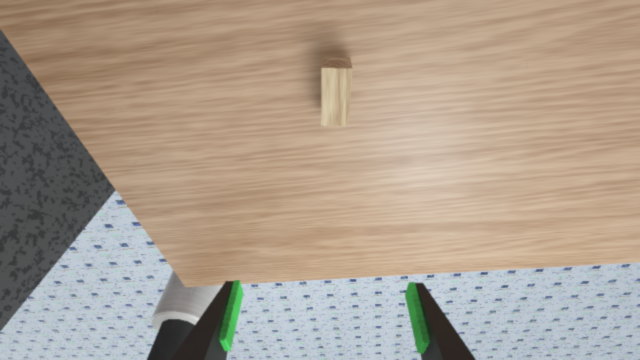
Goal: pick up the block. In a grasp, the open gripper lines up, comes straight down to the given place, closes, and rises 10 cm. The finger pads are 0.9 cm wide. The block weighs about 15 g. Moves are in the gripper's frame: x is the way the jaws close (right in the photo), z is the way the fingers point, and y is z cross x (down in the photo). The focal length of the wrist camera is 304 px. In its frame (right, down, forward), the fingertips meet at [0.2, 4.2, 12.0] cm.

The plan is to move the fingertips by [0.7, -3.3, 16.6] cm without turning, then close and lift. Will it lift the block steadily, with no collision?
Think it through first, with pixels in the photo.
Open fingertips: [291, 62] and [378, 62]
Their height above the table: 1.0 cm
Way in: clear.
The fingers overlap it by 1.4 cm from their tips.
Width at the pads: 2.1 cm
Once gripped, the pads press on it head-on.
Weight: about 15 g
Center of mass: [335, 92], 2.2 cm horizontally from the middle of where it's gripped
The pads can hold that.
Answer: Yes.

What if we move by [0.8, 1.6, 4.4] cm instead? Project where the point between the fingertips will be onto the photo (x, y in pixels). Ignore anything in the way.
[338, 230]

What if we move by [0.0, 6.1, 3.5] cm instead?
[324, 290]

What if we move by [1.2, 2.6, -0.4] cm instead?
[350, 327]

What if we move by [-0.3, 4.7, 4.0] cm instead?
[319, 269]

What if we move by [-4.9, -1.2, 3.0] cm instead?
[216, 211]

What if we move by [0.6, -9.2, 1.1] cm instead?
[350, 27]

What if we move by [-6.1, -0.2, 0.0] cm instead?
[168, 282]
